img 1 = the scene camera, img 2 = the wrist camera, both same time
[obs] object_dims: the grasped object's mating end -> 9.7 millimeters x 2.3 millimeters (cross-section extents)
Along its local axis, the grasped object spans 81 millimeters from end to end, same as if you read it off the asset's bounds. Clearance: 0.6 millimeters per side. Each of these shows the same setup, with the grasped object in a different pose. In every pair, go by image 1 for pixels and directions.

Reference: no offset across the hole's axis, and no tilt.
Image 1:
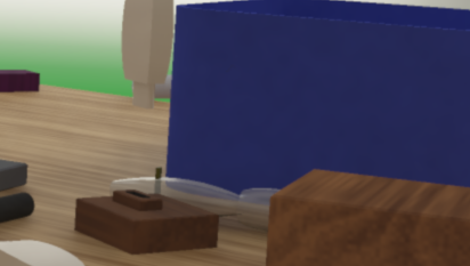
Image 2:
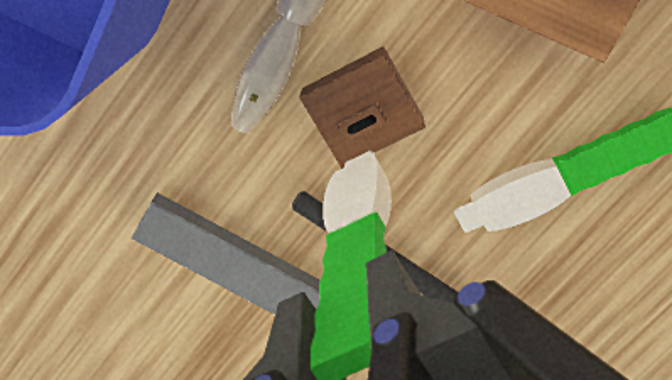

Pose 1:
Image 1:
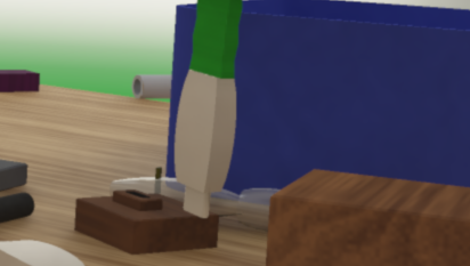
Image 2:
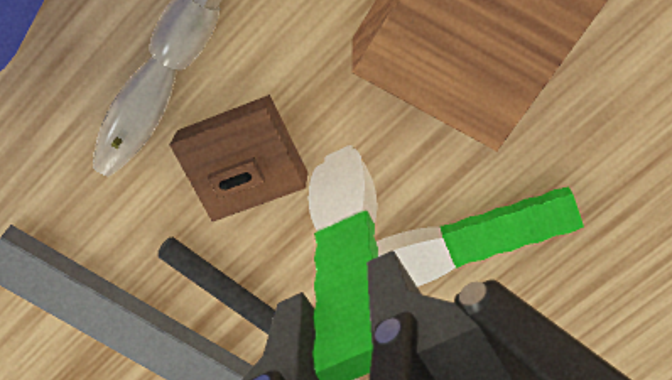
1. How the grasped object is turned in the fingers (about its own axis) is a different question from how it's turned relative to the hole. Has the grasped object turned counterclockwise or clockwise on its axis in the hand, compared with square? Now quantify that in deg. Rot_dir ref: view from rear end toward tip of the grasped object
Clockwise, 3 deg
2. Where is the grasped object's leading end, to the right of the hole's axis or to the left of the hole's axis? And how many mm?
Right, 16.6 mm
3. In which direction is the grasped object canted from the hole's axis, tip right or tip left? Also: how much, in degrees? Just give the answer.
Left, 3 deg

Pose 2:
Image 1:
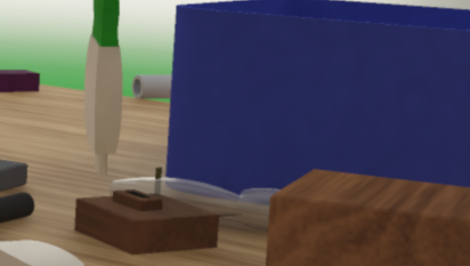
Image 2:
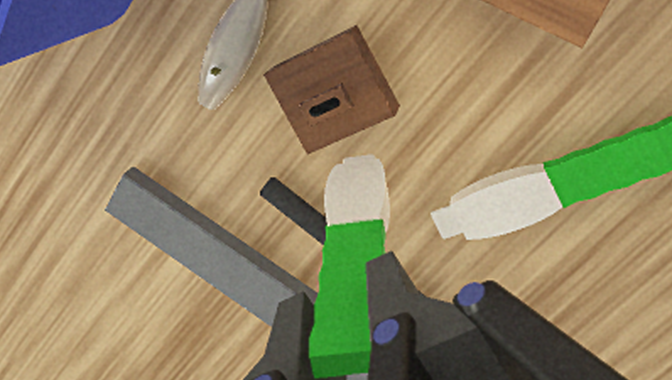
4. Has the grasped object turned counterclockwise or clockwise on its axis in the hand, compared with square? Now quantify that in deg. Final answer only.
Clockwise, 20 deg
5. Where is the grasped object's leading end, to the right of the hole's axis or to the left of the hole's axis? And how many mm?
Left, 11.1 mm
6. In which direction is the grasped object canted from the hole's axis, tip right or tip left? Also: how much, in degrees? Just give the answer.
Right, 1 deg

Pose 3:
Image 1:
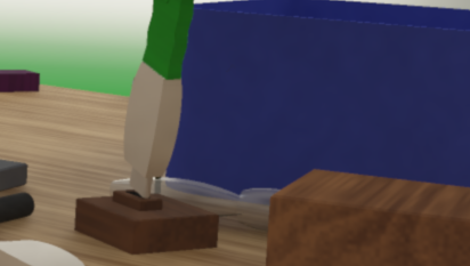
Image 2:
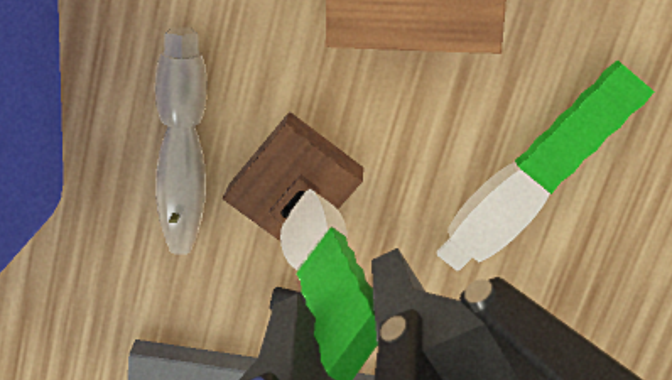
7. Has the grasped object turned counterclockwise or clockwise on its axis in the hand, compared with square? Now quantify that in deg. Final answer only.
Counterclockwise, 22 deg
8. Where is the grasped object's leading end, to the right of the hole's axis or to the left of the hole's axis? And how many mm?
Right, 0.4 mm
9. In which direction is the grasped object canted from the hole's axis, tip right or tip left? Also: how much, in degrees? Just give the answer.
Left, 6 deg

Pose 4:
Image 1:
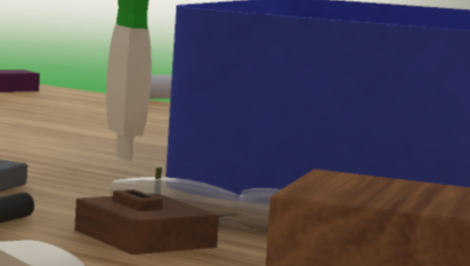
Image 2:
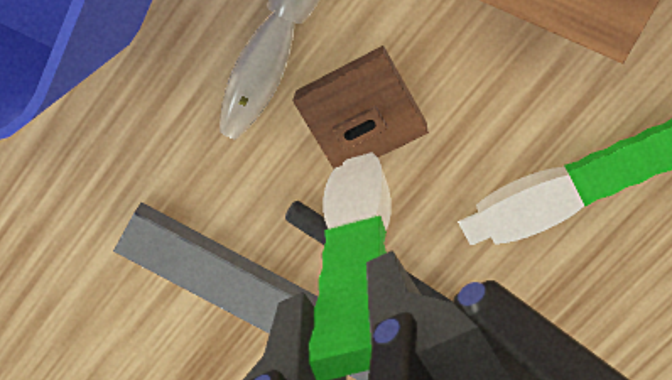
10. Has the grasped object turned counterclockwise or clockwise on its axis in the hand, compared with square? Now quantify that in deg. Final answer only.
Clockwise, 11 deg
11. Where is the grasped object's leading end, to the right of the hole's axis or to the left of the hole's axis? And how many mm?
Left, 4.6 mm
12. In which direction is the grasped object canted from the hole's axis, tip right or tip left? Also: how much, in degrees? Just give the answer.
0 deg
